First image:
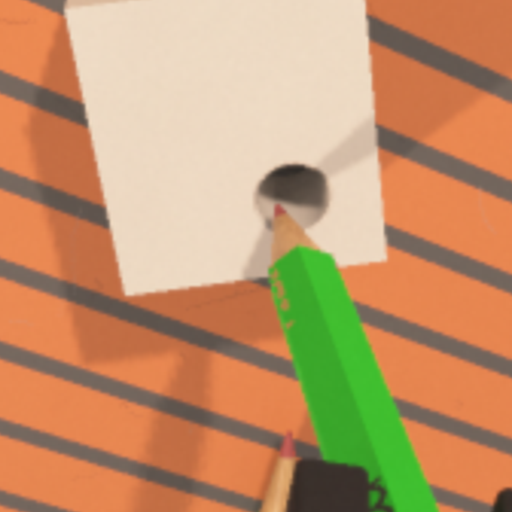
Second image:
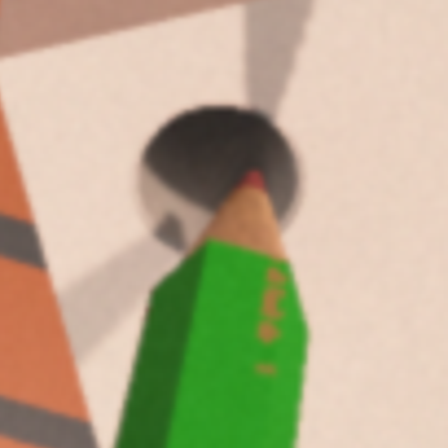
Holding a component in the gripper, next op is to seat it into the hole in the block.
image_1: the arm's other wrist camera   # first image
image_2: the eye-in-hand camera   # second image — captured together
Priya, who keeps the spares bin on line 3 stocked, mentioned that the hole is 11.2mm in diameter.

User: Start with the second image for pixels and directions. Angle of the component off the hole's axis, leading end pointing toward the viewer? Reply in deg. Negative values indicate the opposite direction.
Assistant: -1

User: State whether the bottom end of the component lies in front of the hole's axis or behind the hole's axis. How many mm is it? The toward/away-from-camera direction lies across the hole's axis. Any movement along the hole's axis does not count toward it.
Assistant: In front, 1 mm

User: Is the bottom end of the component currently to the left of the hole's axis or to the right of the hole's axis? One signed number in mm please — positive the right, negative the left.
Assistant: 2

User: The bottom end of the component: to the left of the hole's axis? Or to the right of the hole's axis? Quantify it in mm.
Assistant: Right, 2 mm

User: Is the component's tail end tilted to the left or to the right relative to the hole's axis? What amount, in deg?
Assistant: Left, 6 deg

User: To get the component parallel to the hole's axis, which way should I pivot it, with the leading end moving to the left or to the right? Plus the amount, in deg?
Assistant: Left, 6 deg
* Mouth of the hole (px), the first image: [293, 199]
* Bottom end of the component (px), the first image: [277, 207]
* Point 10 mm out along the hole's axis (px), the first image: [299, 230]
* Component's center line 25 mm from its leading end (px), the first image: [308, 292]
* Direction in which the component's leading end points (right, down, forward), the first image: [-0.19, -0.51, 0.84]
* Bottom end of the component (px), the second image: [253, 177]
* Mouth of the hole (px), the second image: [217, 181]
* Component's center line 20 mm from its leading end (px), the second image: [231, 304]
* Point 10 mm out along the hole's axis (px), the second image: [220, 242]
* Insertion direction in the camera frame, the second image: [0.10, -0.44, 0.89]
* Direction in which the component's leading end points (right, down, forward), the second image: [0.20, -0.43, 0.88]
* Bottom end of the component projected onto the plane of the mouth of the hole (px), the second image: [253, 169]
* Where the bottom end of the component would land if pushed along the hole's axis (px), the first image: [276, 203]
